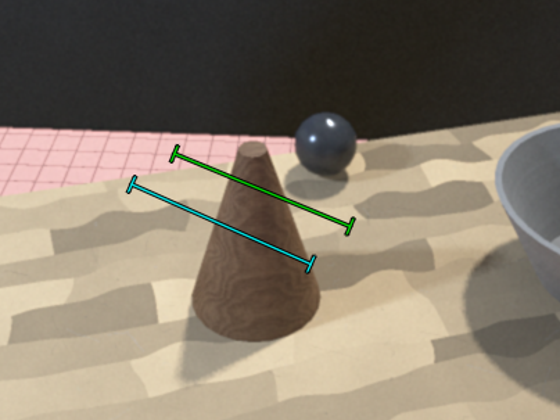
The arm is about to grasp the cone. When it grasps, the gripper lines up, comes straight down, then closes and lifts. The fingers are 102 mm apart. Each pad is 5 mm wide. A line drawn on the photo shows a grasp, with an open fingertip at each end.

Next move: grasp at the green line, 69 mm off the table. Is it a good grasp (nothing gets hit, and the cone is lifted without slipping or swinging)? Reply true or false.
true
